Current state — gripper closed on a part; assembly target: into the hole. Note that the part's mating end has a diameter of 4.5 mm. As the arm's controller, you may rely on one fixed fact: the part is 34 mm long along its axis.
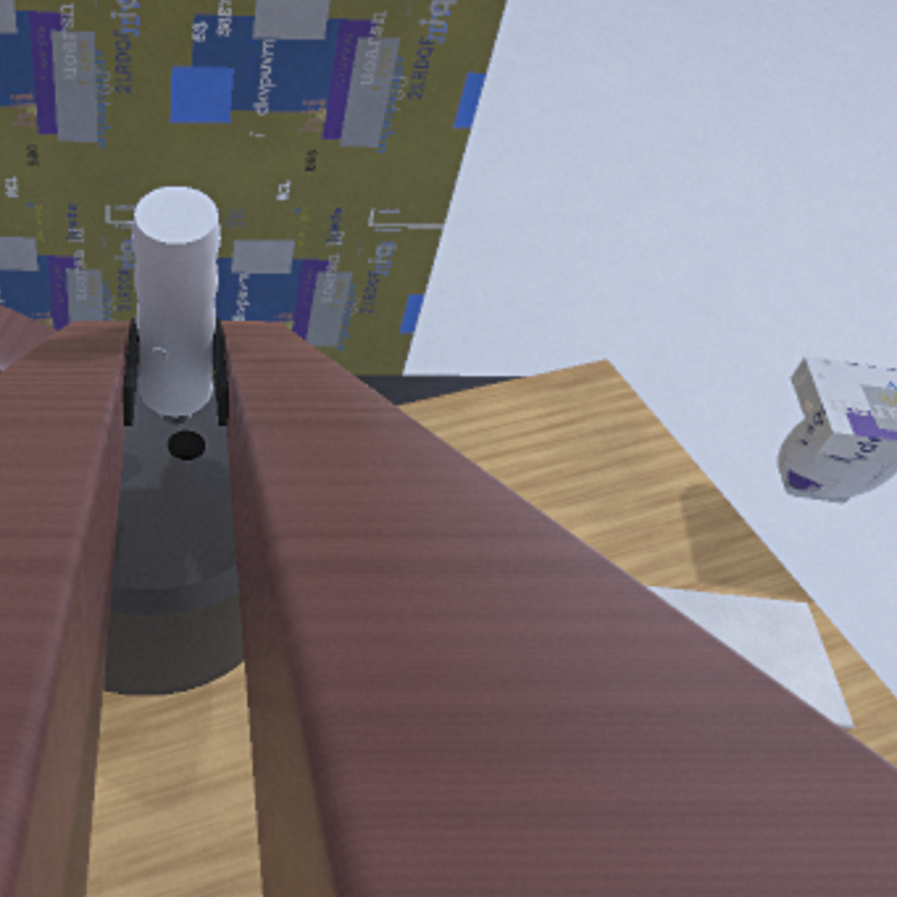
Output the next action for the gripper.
Tilt the part's upper end 5.9° further from the camera, pivoting on its leading end. Shift the part 1.6 mm to the right and 1.1 mm nearer to the camera. Then slide it straight in.
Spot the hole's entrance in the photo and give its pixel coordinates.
[186, 445]
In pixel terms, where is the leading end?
[175, 410]
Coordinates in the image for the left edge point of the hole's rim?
[167, 444]
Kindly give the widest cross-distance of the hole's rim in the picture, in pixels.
39 px
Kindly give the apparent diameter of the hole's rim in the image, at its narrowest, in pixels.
30 px
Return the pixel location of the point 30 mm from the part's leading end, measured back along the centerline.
[176, 243]
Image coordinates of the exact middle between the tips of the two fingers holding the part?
[176, 334]
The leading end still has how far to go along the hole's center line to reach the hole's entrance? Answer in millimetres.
5.4 mm
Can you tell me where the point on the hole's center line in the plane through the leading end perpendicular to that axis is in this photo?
[188, 418]
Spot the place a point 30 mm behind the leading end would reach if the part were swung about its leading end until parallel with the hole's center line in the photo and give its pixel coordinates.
[184, 224]
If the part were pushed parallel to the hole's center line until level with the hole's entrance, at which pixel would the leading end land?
[174, 438]
